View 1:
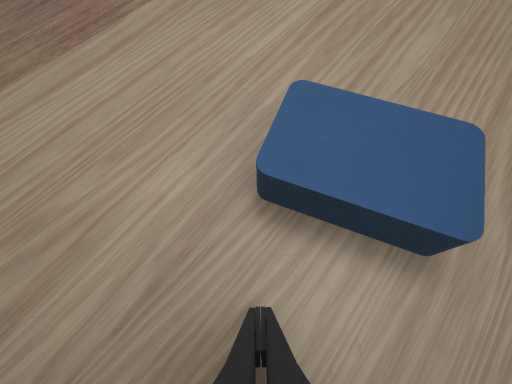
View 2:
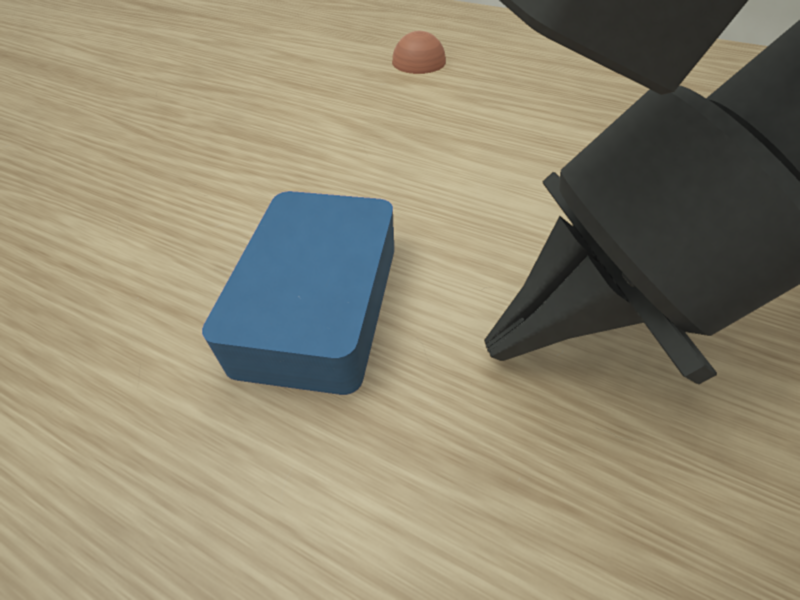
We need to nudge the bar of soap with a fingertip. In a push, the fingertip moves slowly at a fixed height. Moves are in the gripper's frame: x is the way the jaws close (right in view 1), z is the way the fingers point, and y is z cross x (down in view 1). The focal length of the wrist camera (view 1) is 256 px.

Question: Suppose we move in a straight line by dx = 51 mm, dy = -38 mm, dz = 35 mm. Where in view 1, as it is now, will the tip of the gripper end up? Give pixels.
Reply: (367, 188)

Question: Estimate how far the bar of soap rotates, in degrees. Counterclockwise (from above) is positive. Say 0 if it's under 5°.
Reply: 17

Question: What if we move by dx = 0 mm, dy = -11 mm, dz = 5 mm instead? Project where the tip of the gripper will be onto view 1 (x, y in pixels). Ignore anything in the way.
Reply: (259, 280)
